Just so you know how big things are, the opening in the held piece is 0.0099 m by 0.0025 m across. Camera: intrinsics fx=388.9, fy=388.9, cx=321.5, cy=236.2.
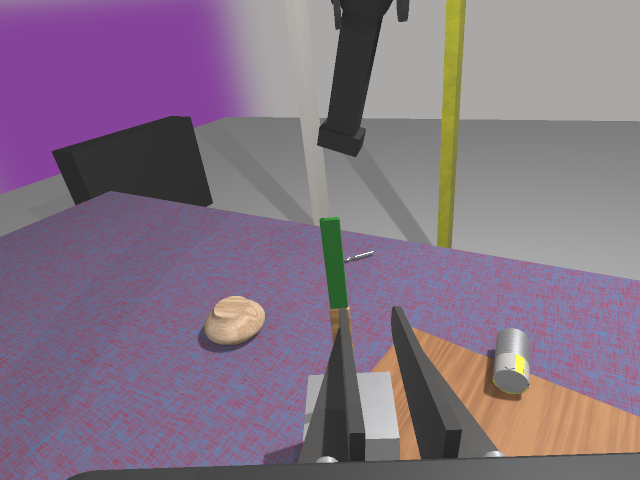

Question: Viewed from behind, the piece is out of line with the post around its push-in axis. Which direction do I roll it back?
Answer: Counterclockwise
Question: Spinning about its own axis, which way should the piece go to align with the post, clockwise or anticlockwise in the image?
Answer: It should go anticlockwise.
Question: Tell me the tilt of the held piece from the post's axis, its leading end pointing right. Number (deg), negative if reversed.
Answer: -13
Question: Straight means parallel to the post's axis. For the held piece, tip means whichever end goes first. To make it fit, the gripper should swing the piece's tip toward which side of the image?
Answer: Right
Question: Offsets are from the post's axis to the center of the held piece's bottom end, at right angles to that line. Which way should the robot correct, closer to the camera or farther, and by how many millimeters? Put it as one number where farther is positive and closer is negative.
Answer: -7.0 mm
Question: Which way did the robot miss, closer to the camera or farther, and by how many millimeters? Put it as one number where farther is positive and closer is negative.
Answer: +7.0 mm
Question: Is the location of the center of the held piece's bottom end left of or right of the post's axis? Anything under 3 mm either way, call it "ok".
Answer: Right
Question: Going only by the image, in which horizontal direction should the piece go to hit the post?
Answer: Leftward
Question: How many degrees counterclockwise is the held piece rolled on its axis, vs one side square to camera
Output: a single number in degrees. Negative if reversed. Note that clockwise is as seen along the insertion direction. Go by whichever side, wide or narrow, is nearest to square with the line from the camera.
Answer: -13
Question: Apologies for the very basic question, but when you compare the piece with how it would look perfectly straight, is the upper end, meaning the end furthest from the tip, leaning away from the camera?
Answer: No
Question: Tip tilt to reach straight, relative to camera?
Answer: 16° toward the camera.
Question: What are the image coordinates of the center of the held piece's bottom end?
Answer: (339, 145)
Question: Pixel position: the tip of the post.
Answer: (329, 218)
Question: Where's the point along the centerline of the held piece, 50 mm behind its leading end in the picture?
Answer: (361, 23)
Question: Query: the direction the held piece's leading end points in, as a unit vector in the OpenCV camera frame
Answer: [-0.12, 0.71, 0.69]
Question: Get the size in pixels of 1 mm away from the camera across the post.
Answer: 0.9
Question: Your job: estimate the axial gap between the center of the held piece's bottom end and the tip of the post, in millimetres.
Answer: 31.5 mm
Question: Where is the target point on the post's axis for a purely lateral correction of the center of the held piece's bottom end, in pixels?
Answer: (322, 152)
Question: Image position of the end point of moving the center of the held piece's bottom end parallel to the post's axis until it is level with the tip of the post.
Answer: (345, 210)
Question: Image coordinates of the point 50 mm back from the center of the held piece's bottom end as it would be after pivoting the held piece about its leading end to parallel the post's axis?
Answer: (328, 17)
